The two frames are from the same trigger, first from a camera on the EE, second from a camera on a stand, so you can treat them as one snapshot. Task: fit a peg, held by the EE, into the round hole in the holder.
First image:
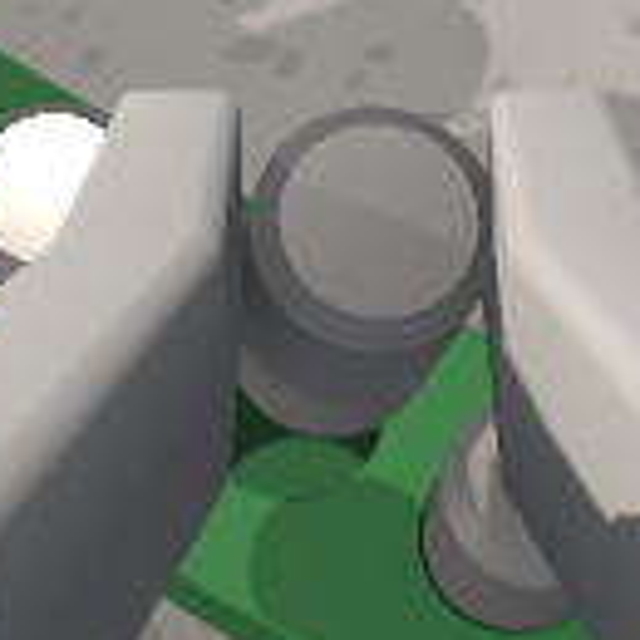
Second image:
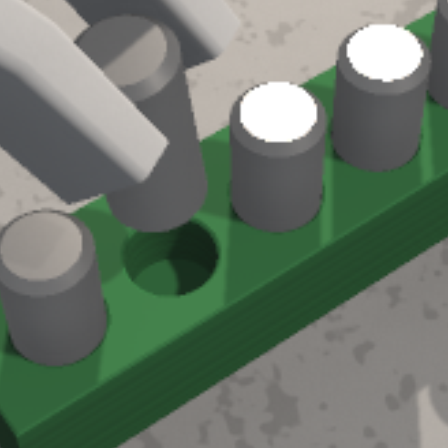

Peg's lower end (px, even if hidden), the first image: (328, 338)
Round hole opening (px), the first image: (293, 404)
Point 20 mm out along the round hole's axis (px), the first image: (294, 351)
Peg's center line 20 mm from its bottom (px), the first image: (350, 287)
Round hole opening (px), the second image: (170, 254)
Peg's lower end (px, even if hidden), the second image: (158, 195)
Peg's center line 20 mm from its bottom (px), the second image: (141, 130)
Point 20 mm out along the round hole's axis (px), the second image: (165, 194)
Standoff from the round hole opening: 23.8 mm
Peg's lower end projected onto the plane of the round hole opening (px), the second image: (165, 266)
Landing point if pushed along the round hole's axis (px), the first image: (324, 402)

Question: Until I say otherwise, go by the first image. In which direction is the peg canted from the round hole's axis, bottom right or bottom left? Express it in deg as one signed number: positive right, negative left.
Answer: -4

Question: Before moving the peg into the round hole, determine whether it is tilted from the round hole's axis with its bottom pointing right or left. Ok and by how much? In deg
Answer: 4° left

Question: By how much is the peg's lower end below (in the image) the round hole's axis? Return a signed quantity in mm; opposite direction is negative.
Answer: -0.2

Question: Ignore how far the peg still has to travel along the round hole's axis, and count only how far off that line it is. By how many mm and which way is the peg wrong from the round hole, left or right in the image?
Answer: 3.0 mm right

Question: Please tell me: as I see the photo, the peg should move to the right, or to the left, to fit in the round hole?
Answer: To the left

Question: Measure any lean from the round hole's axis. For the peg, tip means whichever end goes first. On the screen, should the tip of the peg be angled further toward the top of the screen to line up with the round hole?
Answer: No
